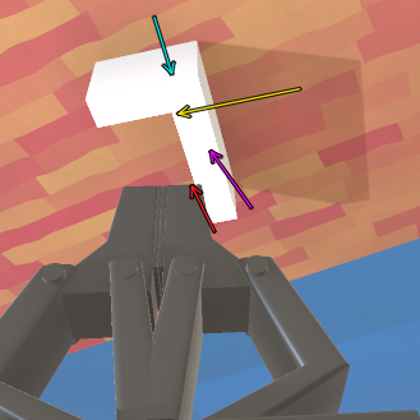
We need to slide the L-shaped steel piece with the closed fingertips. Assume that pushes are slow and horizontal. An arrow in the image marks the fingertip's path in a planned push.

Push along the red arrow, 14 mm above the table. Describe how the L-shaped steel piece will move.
It slides along with almost no turn.
